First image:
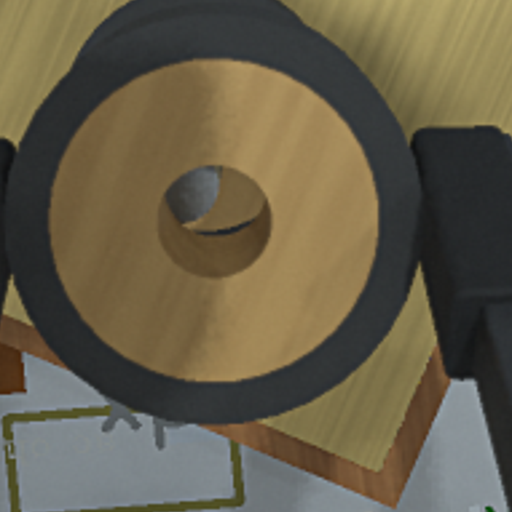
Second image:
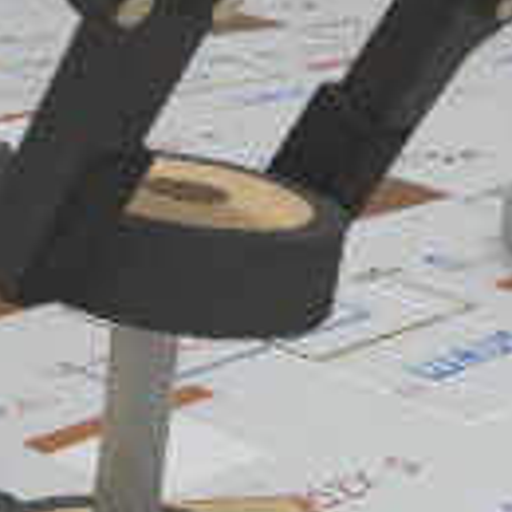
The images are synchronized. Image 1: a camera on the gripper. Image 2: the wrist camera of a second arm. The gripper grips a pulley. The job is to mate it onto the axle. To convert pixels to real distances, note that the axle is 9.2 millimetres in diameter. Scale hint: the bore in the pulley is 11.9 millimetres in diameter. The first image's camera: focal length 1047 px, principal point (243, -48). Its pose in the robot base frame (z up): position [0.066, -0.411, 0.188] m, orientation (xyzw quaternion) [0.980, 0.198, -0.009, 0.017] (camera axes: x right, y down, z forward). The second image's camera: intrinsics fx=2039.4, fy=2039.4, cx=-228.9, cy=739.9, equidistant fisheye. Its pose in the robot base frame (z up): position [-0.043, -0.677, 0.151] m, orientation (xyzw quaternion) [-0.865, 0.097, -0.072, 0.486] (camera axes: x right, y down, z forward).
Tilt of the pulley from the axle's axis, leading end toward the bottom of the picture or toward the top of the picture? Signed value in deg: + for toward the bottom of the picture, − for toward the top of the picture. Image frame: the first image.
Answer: -1
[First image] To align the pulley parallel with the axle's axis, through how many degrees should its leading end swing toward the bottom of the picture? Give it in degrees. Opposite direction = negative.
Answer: +1
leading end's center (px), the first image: (215, 186)
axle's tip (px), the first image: (179, 185)
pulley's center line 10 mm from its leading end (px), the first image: (214, 212)
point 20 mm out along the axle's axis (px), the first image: (161, 236)
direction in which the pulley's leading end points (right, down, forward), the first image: [-0.02, -0.05, 1.00]
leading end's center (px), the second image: (171, 286)
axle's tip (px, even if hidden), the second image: (149, 299)
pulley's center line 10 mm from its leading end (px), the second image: (182, 215)
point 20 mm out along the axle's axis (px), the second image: (164, 153)
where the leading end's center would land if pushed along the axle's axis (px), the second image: (170, 294)
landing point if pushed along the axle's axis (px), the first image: (216, 183)
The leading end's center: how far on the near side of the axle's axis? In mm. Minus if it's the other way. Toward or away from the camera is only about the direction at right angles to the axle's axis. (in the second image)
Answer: -3.4
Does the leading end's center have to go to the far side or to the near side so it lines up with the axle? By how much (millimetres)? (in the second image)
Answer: 3.4 mm to the near side
